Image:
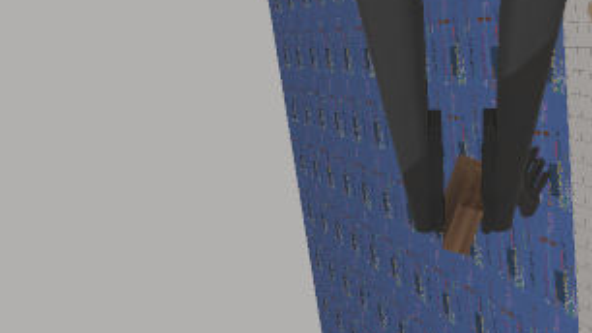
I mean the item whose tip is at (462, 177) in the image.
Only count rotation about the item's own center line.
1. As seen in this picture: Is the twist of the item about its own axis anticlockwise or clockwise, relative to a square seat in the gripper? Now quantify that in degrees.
19° clockwise
